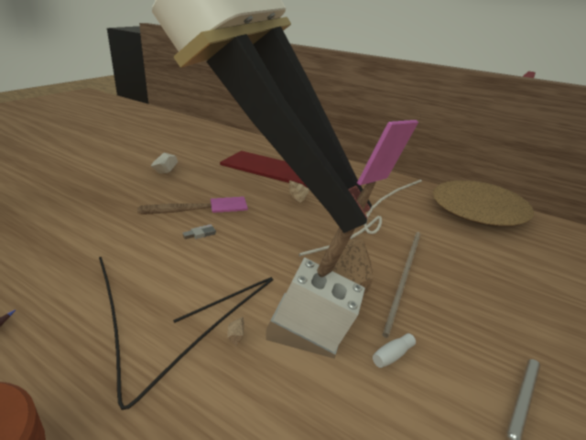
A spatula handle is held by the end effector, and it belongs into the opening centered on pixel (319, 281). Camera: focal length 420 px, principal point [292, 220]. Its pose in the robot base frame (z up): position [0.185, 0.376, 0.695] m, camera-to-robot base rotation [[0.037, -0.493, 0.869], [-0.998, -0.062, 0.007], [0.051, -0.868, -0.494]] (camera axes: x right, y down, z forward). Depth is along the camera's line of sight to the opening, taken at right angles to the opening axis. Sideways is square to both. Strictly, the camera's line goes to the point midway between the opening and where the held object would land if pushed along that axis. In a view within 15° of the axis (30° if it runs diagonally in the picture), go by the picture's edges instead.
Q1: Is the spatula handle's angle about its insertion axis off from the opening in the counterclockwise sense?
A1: No.
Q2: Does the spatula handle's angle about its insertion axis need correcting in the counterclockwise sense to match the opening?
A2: Yes.
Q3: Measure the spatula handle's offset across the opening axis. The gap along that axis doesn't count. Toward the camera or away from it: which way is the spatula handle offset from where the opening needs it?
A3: Away
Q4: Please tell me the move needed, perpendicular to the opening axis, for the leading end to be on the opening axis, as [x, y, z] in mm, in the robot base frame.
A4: [-6.9, 2.1, 0.1]
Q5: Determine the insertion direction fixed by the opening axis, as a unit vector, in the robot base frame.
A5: [0.08, 0.29, -0.95]
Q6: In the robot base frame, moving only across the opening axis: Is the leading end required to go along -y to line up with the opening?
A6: No
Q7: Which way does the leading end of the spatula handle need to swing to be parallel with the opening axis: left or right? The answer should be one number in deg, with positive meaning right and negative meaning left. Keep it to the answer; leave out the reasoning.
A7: 0.0
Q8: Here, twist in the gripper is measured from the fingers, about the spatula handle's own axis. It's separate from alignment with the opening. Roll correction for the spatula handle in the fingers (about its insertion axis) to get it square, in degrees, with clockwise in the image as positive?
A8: -27.3°
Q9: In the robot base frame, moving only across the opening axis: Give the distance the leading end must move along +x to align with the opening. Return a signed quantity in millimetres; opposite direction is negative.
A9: -6.9
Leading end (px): [322, 274]
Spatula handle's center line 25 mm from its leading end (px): [336, 248]
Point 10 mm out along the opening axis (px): [324, 270]
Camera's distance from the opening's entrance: 29.3 cm
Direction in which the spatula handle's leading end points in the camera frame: [-0.34, 0.77, 0.54]
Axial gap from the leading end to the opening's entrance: 0.9 mm
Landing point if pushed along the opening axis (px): [321, 275]
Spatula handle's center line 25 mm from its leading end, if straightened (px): [336, 248]
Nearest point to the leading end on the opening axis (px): [319, 280]
